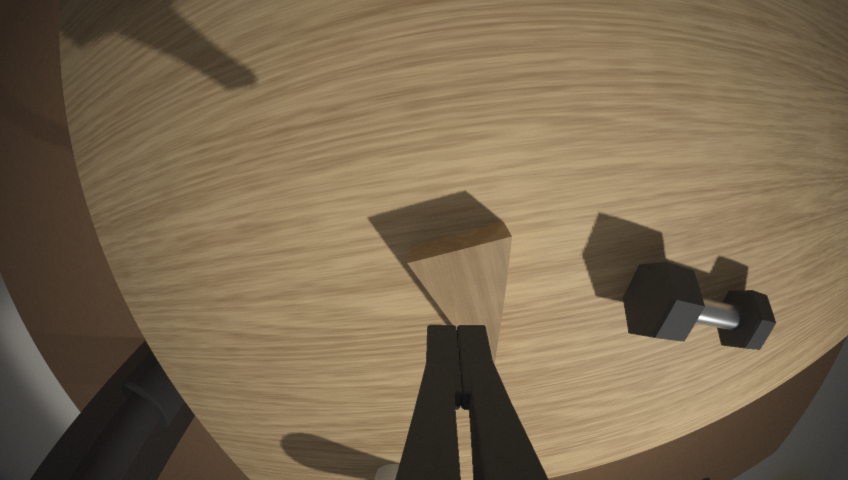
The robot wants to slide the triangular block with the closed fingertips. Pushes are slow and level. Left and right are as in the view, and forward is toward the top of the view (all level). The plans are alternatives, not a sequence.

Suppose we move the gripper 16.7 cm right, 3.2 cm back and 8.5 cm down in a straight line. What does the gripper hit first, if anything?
The dumbbell

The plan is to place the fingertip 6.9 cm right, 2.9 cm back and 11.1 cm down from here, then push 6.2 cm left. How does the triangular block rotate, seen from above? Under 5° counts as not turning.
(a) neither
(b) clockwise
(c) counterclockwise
c
